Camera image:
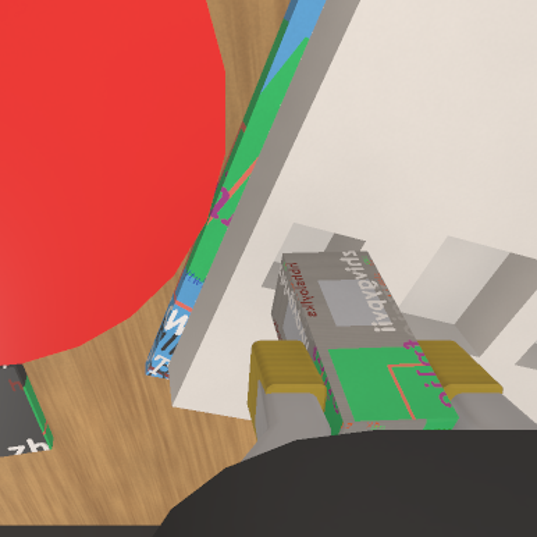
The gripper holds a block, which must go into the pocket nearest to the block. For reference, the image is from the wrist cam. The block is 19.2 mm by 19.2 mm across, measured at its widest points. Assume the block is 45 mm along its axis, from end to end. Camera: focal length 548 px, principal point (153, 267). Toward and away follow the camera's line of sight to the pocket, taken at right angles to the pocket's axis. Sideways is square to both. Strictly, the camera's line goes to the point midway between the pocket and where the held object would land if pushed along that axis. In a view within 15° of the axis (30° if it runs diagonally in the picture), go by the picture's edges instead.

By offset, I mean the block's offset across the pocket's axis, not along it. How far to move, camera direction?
4.9 mm away from the camera.
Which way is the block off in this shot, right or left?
It's off to the left.
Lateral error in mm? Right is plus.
-1.1 mm
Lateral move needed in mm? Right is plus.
1.1 mm
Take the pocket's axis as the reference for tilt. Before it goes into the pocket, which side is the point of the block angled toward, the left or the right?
It's angled toward the right.
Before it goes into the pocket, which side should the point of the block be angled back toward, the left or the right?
It should be angled back toward the left.
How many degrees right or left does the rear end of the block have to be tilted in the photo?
3.1° right.
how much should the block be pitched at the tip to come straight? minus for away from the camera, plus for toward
-5.0°
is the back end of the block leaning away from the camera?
yes
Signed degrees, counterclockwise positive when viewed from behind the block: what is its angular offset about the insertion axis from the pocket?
+17.1
